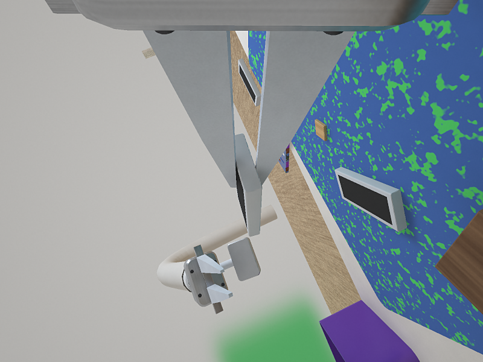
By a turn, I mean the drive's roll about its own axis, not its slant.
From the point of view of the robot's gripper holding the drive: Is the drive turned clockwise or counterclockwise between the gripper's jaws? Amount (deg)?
Counterclockwise, 16°
